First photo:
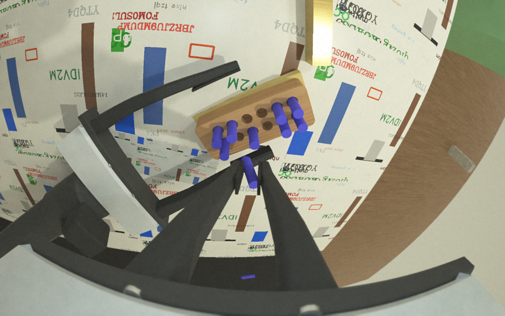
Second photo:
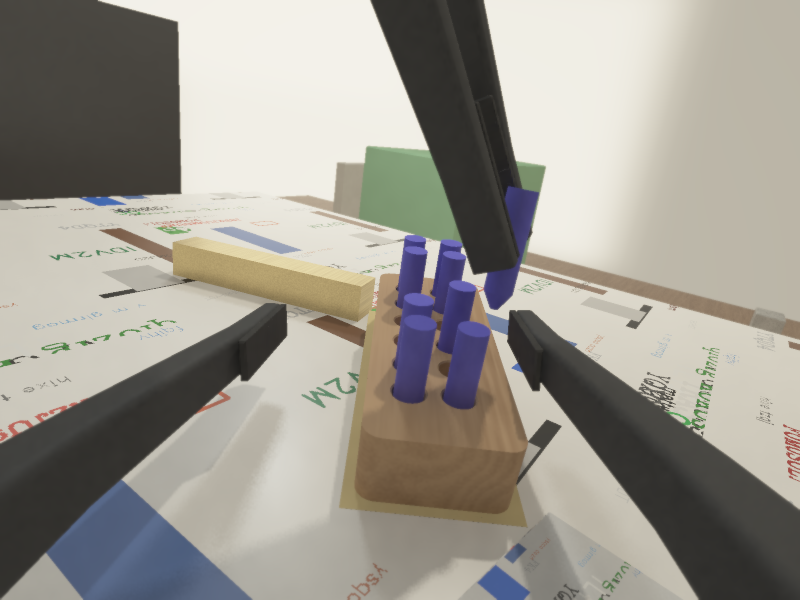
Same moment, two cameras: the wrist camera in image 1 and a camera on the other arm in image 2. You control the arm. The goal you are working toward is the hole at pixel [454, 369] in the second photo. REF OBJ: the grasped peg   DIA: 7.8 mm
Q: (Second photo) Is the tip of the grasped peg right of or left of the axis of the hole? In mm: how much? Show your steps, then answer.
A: Leading end at x=493, y=308, hole at x=454, y=369
Gap along the axis ≈ 19.1 mm
Pushed straight in, it lands at x=479, y=369
Its miss has a component of 24.2 px right
Scale that way ≈ 3.65 px/mm
Offset = 24.2 / 3.65 = 6.6 mm
Final answer: right, 6.6 mm
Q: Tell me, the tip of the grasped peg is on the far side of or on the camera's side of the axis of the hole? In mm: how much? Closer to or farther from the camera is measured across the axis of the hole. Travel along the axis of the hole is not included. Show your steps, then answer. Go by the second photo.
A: The second photo: leading end at x=493, y=308, hole at x=454, y=369
The first photo: leading end at x=244, y=156, hole at x=238, y=136
Let g be the gap along the axis, d the offset away from the second photo's camera, and s the offset to the right in the second photo
s ≈ 6.6 mm
In the second photo it looks 17.7 mm out along the axis: 0.85 g + 0.52 d - 0.01 s = 17.7
In the first photo it looks 4.0 mm across the axis (right is positive): 0.98 d + 0.18 s = 4.0
Solving: g = 19.1 mm, d = 2.9 mm
Final answer: far side, 2.9 mm
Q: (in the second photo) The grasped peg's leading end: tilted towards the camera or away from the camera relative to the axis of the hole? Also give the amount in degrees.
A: towards, 11 degrees
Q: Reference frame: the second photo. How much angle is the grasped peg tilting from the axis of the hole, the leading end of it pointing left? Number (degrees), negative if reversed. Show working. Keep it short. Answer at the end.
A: Leading end at x=493, y=308
30 mm back along its center line: x=522, y=194
If it were straight, that would be at x=520, y=196
The difference has a component of 2.6 px right
At about 4.2 px/mm, that's 2.6 / 4.2 = 0.6 mm
Its tail end leans asin(0.6 / 30) = 1° that way, so its leading end points left
Final answer: 1
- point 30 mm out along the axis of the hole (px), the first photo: x=239, y=160
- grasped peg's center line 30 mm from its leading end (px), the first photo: x=254, y=183
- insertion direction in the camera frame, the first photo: [-0.07, -0.64, 0.77]
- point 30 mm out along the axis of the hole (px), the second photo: x=475, y=269
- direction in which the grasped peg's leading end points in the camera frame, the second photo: [-0.19, 0.95, 0.25]
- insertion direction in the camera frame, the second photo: [-0.13, 0.90, 0.42]
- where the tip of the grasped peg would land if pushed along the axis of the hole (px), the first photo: x=243, y=142
